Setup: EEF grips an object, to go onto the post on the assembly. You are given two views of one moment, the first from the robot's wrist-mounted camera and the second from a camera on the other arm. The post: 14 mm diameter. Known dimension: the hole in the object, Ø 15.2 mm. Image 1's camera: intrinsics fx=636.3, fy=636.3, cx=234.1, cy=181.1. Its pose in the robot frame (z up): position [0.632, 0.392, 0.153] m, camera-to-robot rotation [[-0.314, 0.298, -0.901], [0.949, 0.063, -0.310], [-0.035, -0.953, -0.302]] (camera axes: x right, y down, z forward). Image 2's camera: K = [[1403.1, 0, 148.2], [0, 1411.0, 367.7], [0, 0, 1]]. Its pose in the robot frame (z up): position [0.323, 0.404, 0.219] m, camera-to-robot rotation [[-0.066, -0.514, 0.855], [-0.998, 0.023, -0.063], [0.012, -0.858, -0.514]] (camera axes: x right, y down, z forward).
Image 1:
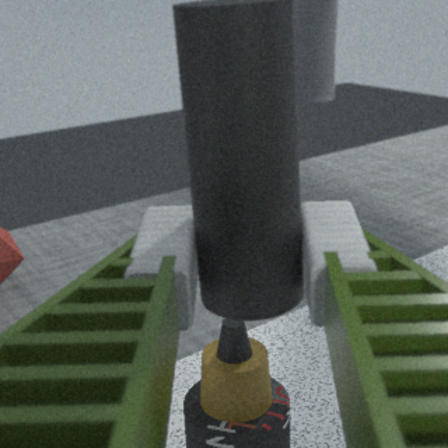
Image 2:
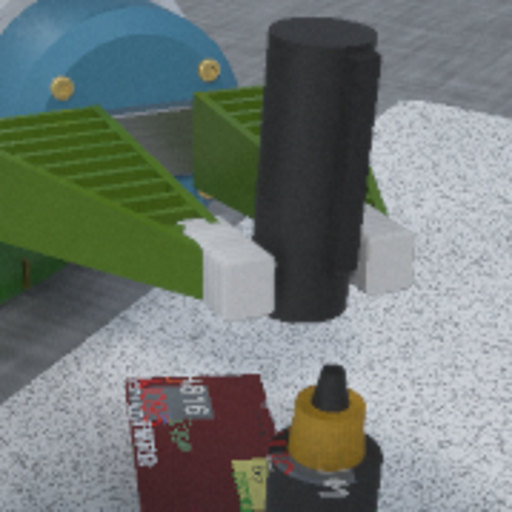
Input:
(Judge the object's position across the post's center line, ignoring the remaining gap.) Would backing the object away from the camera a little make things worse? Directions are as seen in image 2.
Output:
Yes
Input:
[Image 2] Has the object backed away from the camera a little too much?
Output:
Yes
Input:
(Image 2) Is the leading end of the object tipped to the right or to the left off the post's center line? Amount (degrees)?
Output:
left, 1°
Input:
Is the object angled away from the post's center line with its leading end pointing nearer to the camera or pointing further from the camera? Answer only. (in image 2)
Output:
nearer
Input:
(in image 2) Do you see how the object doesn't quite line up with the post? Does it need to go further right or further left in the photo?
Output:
It needs to go further right.
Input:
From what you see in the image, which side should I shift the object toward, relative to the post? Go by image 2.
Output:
The right
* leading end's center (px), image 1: [252, 294]
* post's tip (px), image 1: [233, 321]
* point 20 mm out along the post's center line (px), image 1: [229, 221]
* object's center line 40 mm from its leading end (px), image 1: [236, 56]
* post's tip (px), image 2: [333, 369]
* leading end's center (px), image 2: [297, 302]
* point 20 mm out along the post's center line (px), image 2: [342, 267]
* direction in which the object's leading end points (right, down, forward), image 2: [-0.03, 0.87, 0.48]
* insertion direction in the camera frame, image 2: [-0.01, 0.86, 0.51]
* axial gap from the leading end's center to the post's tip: 10 mm
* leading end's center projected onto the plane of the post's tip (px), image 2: [293, 351]
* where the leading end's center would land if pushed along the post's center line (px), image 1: [253, 345]
